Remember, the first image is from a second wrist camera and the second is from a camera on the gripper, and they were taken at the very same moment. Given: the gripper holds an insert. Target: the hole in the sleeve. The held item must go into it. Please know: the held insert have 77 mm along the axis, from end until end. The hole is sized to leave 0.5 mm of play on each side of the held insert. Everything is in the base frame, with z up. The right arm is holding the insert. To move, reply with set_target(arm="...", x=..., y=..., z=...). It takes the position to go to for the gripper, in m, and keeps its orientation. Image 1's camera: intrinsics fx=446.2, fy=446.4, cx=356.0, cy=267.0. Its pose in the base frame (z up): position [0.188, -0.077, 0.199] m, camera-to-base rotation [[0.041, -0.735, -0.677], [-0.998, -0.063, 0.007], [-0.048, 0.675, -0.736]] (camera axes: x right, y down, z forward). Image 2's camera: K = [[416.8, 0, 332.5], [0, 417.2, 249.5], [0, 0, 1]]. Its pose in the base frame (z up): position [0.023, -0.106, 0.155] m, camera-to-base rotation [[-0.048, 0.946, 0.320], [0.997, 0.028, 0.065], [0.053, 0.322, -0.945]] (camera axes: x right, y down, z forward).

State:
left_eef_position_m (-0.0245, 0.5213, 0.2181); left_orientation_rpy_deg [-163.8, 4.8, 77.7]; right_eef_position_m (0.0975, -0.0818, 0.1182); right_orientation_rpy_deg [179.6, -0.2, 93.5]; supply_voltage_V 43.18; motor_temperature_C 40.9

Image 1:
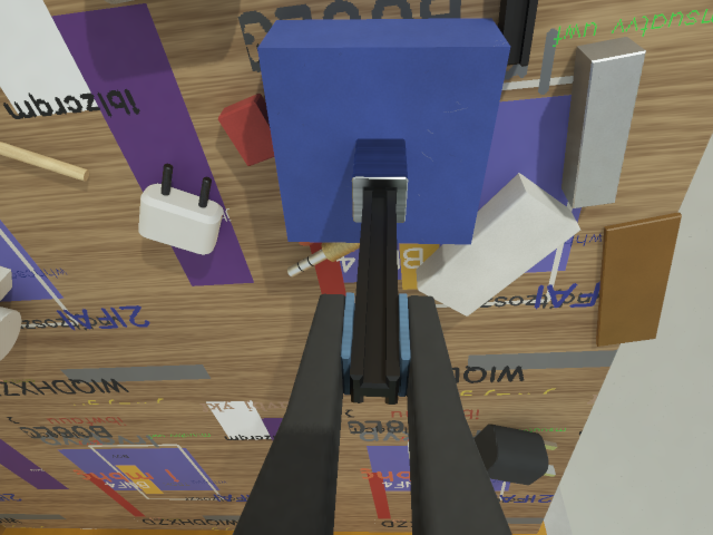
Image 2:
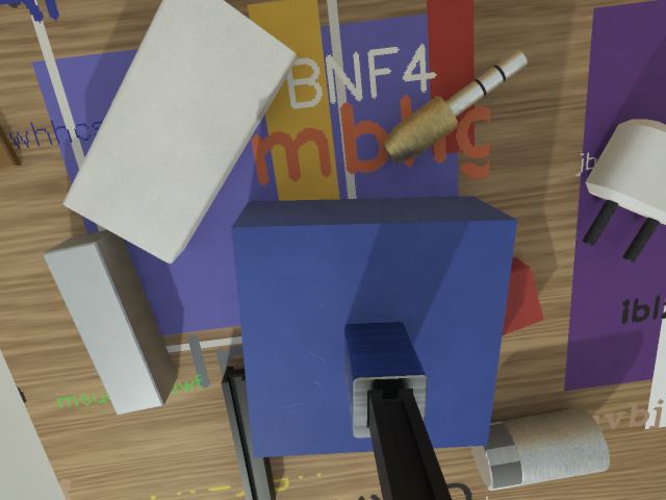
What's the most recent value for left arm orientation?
[-163.8, 4.8, 77.7]

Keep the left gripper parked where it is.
set_target(arm="left", x=-0.0245, y=0.5213, z=0.2181)
